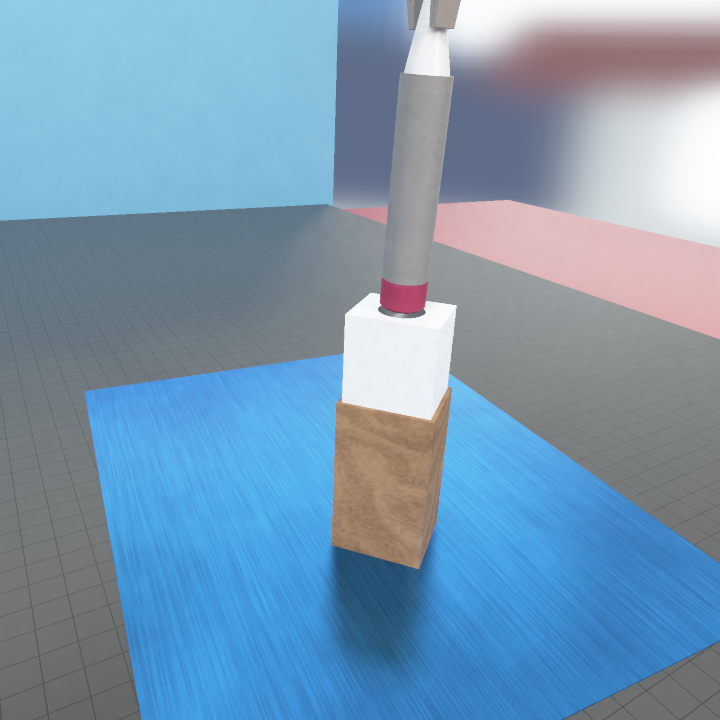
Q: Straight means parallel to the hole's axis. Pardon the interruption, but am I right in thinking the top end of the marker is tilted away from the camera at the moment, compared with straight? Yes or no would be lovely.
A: No
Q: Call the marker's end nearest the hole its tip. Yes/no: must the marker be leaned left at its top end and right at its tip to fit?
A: yes
